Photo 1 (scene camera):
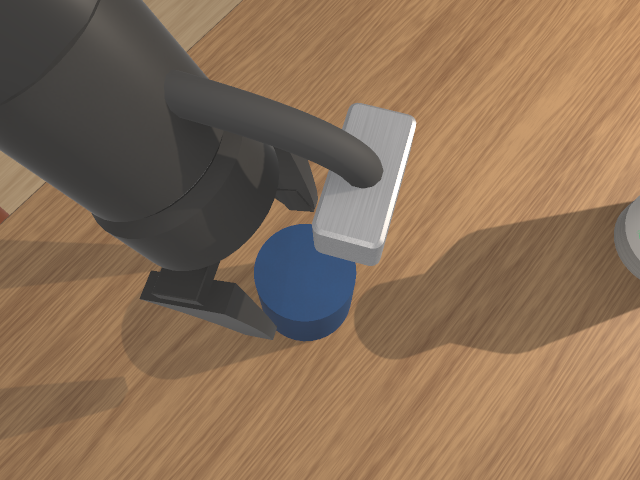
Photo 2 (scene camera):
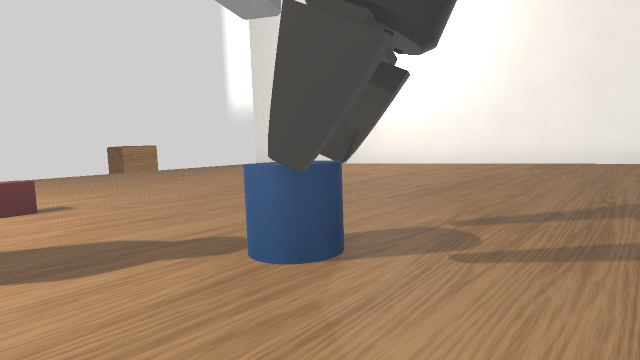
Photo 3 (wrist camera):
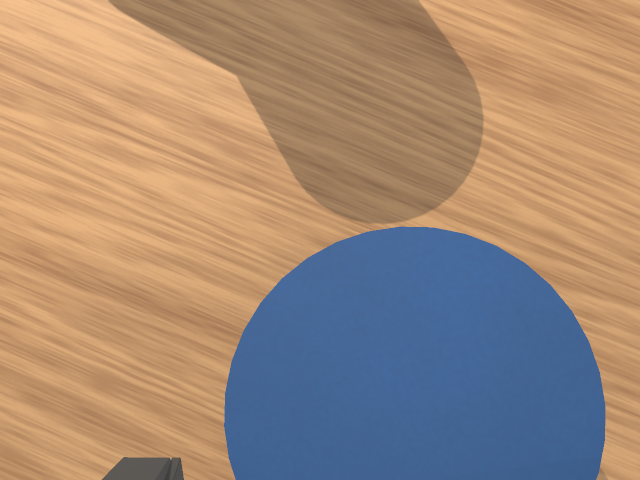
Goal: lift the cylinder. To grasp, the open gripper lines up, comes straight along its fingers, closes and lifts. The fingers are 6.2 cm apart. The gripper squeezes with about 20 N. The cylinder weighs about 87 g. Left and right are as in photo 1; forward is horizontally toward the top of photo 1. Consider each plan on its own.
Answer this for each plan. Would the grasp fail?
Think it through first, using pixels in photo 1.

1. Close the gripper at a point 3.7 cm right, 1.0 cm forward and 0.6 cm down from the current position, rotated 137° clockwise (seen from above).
Open fingertips: [329, 202] and [385, 302]
Their height above the table: 4.1 cm
Way in: clear.
The fingers overlap it by 0.4 cm from their tips.
They meet a corner or a slope.
That's too steep for friction to hold.
Answer: Yes

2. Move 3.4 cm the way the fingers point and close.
Open fingertips: [294, 344] and [327, 239]
Their height above the table: 1.6 cm
Way in: clear.
The fingers overlap it by 3.7 cm from their tips.
Width at the pads: 5.0 cm
Once gripped, the pads press on it head-on.
Weight: about 87 g
Center of mass: [305, 284]
The pads can hold that.
Answer: No

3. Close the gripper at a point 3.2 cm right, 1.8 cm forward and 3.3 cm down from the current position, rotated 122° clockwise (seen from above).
Open fingertips: [307, 216] and [381, 294]
Their height above the table: 1.4 cm
Way in: clear.
The fingers overlap it by 0.8 cm from their tips.
They only catch its edge, so the first finger pushes it aside.
Answer: Yes

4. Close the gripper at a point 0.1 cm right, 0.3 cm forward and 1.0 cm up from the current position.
Open fingertips: [265, 313] and [303, 198]
Their height above the table: 5.7 cm
Way in: clear.
Between the pads: nothing. They close 0.8 cm short of it.
Answer: Yes

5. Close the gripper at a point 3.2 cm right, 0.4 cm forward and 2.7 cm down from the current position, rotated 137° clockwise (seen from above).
Open fingertips: [319, 226] and [372, 324]
Their height above the table: 2.1 cm
Way in: clear.
The fingers overlap it by 2.4 cm from their tips.
They meet a corner or a slope.
That's too steep for friction to hold.
Answer: Yes

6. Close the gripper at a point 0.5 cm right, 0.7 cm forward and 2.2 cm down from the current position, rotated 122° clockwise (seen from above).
Open fingertips: [258, 225] and [333, 308]
Their height above the table: 2.5 cm
Way in: a finger hits the cylinder at [355, 279].
Answer: Yes
